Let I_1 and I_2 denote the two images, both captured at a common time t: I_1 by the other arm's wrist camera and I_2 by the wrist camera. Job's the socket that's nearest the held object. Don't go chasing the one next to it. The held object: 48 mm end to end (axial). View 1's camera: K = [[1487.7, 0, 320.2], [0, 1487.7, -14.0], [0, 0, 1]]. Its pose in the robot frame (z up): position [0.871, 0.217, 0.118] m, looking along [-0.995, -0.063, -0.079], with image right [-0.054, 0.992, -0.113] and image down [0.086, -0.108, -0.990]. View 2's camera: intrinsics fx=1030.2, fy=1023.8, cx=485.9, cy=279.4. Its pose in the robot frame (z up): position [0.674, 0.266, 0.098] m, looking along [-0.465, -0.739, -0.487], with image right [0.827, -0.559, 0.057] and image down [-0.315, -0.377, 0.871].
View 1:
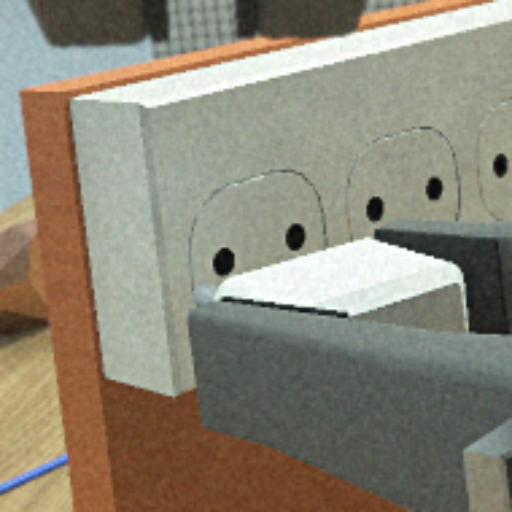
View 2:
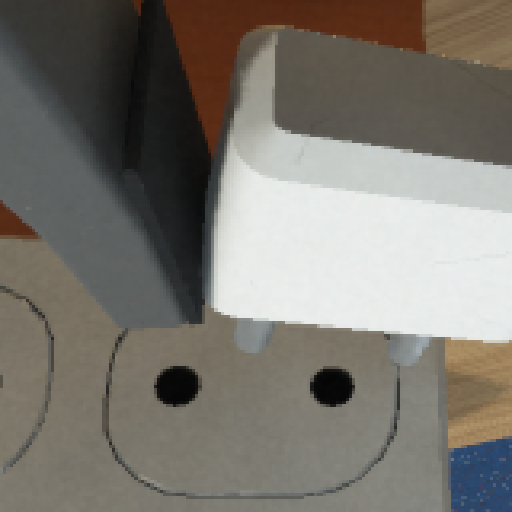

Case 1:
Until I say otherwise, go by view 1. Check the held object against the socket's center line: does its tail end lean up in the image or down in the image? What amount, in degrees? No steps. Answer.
down, 5 degrees
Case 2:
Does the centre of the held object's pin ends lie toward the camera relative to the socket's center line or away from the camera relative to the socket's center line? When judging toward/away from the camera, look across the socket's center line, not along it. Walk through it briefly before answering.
View 1: leading end at (245, 281), socket at (260, 249)
View 2: leading end at (328, 345), socket at (255, 386)
Let g be the gap along the axis, d the offset away from view 1's camera, and s the offset downward in view 1
s ≈ 6.5 mm
In view 1 it looks -1.9 mm out along the axis: 0.68 g + 0.74 d - 0.01 s = -1.9
In view 2 it looks 9.3 mm across the axis (right is positive): -0.86 d + 0.52 s = 9.3
Solving: g = 4.8 mm, d = -6.9 mm
So: toward
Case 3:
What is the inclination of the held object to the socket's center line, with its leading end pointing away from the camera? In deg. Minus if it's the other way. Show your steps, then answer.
If it were straight, the held object would be seen about 42° from end-on
It's seen about 32° from end-on
Its tail end leans 42 - 32 = 10° toward the camera, so its leading end points away from the camera
So: 10
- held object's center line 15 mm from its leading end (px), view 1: (286, 297)
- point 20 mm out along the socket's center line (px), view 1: (332, 260)
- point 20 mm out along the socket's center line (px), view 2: (247, 312)
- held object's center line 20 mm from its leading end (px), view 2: (368, 265)
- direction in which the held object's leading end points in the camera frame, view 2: [-0.34, 0.49, 0.80]
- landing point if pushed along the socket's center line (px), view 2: (327, 362)
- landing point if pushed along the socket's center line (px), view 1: (228, 278)
